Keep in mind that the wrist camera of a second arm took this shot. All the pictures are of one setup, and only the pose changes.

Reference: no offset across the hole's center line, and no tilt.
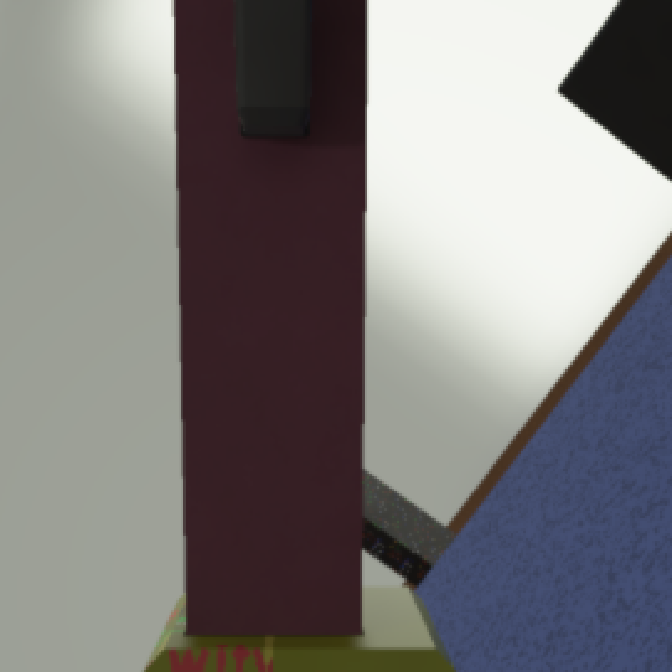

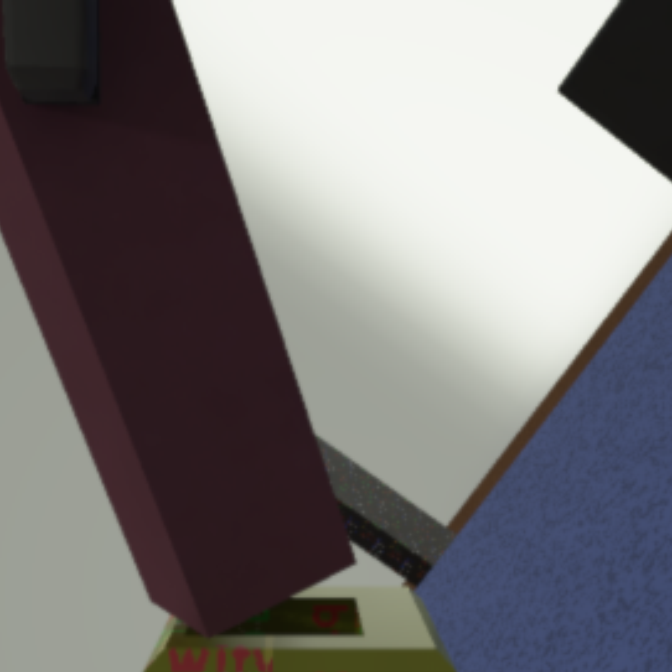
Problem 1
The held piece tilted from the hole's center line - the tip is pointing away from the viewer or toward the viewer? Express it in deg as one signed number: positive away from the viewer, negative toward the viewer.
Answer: 10

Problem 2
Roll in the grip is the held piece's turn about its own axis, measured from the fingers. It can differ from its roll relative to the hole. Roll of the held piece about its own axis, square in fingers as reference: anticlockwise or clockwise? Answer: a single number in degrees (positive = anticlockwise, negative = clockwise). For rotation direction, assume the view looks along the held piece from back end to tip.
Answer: 24

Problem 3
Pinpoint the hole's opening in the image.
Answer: [275, 615]

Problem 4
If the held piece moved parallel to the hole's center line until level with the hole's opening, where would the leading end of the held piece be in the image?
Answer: [250, 616]

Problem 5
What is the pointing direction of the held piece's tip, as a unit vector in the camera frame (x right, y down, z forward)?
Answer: [0.31, 0.88, 0.36]

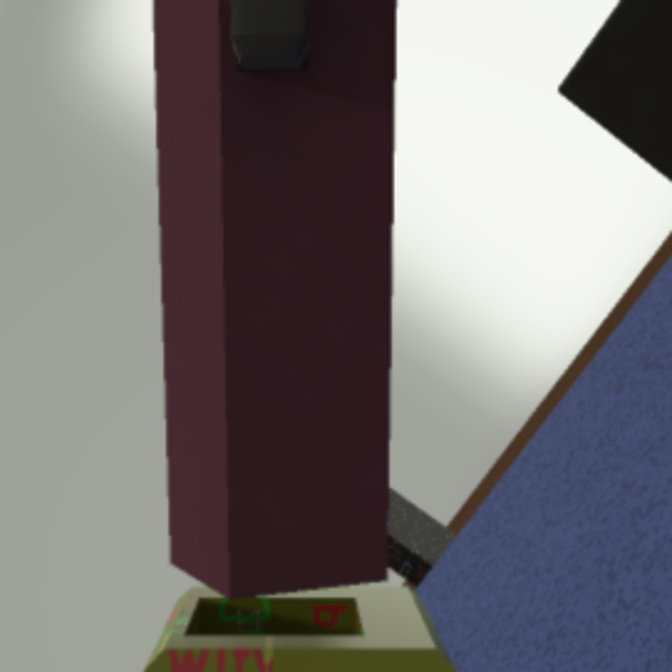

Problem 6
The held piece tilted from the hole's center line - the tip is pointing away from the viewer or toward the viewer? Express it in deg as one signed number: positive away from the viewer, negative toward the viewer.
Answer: 2

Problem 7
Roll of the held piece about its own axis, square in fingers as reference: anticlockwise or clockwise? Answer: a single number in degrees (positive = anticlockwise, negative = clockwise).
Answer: 25

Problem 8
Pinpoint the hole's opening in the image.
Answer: [275, 615]

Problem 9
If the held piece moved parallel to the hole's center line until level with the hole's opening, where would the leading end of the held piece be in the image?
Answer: [275, 615]

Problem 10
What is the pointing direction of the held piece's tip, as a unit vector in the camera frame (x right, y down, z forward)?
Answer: [0.00, 0.97, 0.25]

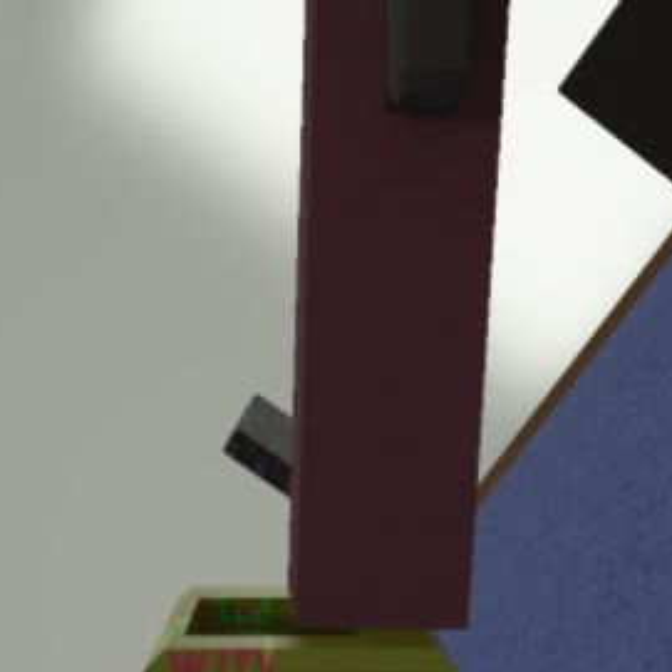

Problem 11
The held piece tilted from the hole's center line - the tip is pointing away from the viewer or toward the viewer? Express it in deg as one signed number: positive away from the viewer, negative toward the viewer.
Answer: 2

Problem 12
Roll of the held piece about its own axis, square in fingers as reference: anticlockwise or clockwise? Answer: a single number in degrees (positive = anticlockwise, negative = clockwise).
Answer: -2

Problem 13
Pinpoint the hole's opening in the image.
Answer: [275, 615]

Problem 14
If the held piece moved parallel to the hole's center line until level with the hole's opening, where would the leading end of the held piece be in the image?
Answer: [371, 613]

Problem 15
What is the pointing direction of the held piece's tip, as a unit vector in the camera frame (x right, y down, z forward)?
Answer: [-0.03, 0.97, 0.24]

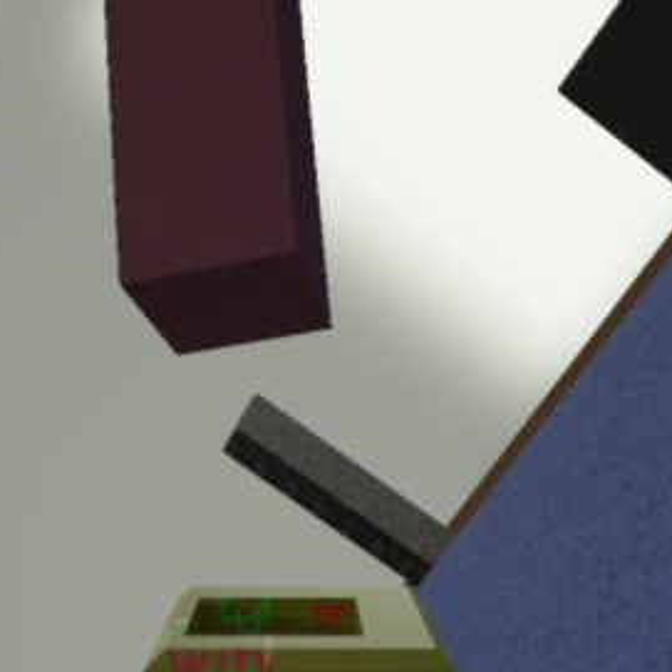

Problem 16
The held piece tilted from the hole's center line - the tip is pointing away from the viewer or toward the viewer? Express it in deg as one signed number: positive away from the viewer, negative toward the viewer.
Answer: -24

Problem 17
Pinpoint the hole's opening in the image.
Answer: [275, 615]

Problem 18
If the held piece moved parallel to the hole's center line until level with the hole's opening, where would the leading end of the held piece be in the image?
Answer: [235, 615]

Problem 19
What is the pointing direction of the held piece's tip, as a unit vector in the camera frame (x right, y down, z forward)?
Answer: [0.08, 0.97, -0.21]

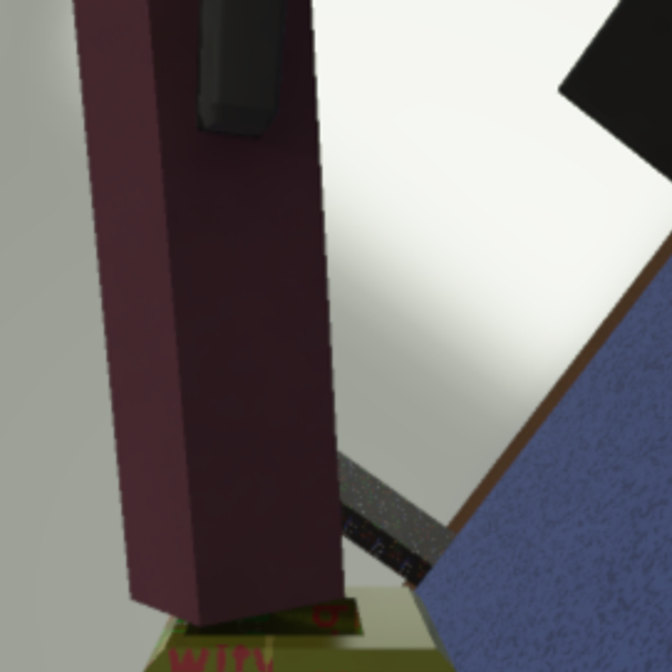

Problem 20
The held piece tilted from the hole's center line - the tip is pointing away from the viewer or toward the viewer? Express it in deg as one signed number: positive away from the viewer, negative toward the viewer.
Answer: 0

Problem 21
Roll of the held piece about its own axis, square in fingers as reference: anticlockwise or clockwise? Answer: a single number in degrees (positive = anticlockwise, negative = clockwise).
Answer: 13

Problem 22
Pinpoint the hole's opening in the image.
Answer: [275, 615]

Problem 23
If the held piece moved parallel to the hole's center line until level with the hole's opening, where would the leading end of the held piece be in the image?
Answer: [235, 609]

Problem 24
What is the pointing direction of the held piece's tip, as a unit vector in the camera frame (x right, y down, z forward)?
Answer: [0.06, 0.97, 0.21]

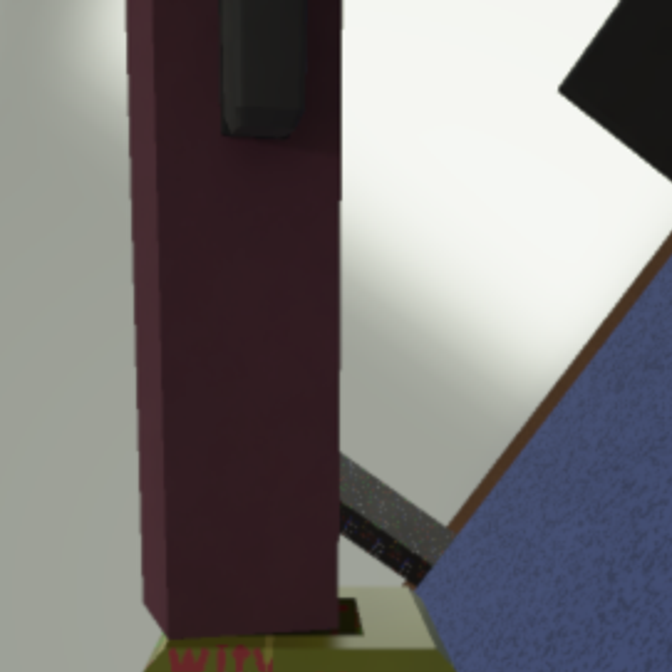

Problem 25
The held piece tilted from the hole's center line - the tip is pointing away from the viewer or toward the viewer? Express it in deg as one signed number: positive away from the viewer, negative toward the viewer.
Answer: 0

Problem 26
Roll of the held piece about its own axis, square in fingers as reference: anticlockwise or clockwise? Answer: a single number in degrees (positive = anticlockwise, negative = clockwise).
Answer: 0

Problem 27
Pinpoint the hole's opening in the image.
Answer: [275, 615]

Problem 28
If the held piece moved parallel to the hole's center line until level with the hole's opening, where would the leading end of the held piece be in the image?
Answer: [235, 616]

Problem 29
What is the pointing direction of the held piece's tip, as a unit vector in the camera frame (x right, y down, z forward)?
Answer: [0.00, 0.98, 0.21]

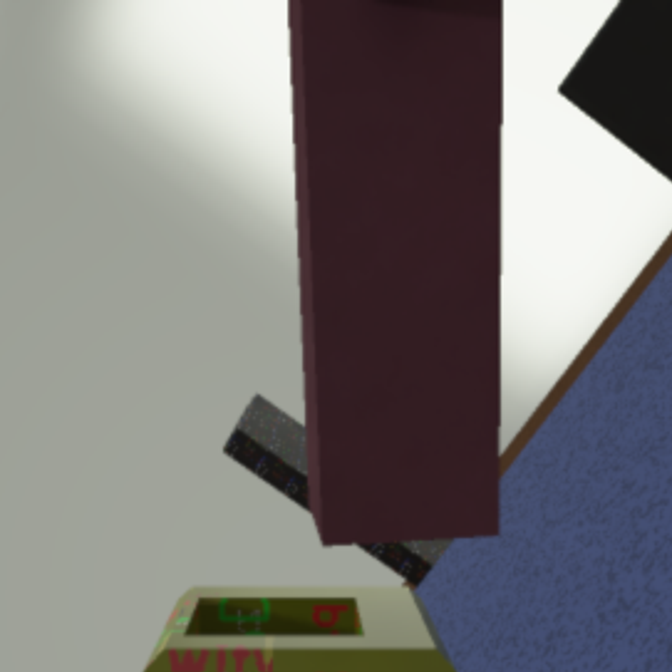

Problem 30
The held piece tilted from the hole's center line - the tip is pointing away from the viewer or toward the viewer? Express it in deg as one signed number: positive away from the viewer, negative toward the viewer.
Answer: 6

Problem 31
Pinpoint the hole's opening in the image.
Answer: [275, 615]

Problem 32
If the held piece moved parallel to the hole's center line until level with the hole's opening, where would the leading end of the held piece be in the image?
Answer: [396, 616]

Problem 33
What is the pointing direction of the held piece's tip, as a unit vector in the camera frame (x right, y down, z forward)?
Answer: [0.04, 0.95, 0.30]
